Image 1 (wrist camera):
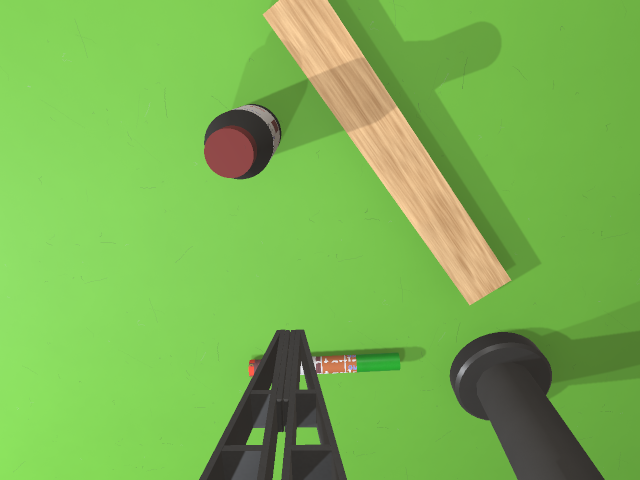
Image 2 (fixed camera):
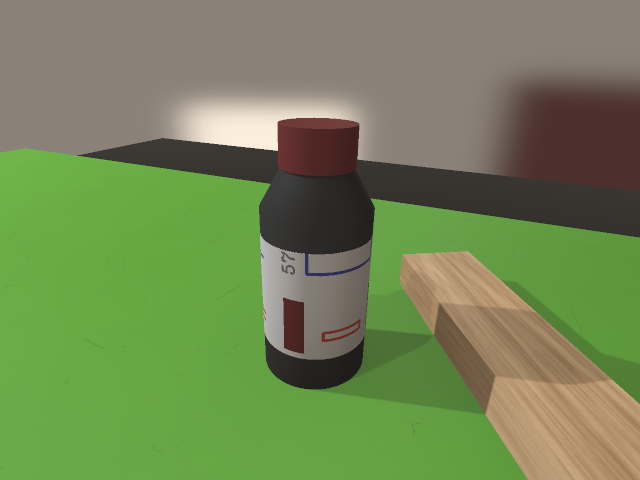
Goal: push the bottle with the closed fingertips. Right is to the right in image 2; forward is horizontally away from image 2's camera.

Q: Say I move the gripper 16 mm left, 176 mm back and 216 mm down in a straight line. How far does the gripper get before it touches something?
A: About 270 mm
